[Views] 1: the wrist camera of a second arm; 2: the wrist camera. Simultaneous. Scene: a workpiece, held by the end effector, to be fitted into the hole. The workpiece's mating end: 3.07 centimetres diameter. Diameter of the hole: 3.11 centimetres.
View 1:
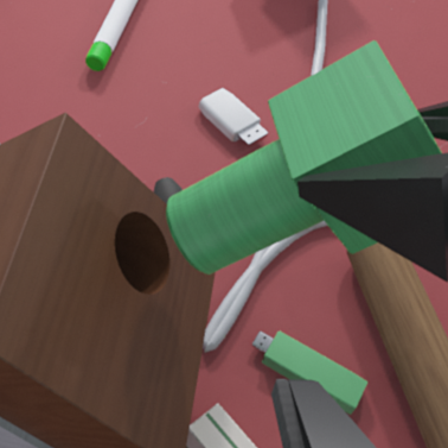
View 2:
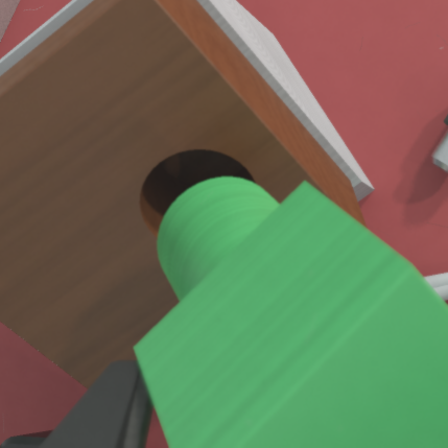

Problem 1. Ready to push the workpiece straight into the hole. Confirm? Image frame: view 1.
No. Tilt the workpiece's back end 11° down in the image and 15° closer to the camera, pivoting on its tip. Move the workpiece 1.2 mm down in the image and 4.7 mm closer to the camera. Then slide it straight in.
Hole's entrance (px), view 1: (143, 252)
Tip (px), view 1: (187, 236)
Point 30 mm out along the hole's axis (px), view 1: (209, 234)
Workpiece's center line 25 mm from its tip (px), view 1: (248, 206)
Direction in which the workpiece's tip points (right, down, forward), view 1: [-0.78, 0.46, 0.42]
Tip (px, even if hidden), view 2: (219, 235)
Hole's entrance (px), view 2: (200, 202)
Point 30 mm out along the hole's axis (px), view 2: (197, 266)
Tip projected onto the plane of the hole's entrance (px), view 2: (219, 200)
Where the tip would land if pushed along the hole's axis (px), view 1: (150, 247)
